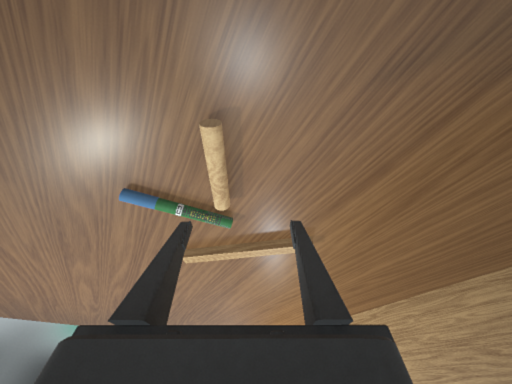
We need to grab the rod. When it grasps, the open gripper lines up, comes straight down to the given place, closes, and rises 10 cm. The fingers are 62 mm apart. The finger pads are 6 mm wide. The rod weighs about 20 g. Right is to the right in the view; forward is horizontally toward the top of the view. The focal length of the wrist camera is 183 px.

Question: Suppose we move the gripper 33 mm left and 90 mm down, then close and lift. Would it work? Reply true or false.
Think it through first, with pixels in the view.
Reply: Open fingertips: [182, 151] and [244, 150]
Their height above the table: 10 mm
Way in: clear.
The fingers overlap it by 10 mm from their tips.
Width at the pads: 19 mm
Once gripped, the pads press on it head-on.
Weight: about 20 g
Center of mass: [217, 171], 24 mm horizontally from the middle of where it's gripped
The pads can hold that.
Answer: true
